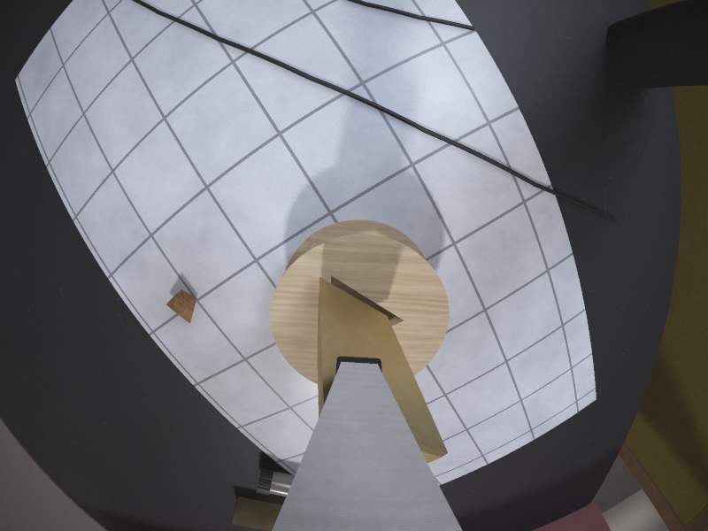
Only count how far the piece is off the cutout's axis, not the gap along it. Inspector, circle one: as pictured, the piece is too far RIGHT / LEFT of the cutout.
Left
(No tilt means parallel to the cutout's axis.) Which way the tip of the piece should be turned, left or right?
It should be turned to the right.
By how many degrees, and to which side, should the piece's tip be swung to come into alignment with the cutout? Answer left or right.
5 degrees, right
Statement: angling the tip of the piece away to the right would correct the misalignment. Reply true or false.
true
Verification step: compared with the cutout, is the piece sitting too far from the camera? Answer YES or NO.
NO
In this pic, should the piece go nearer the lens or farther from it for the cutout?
Farther
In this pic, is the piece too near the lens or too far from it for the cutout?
Too near
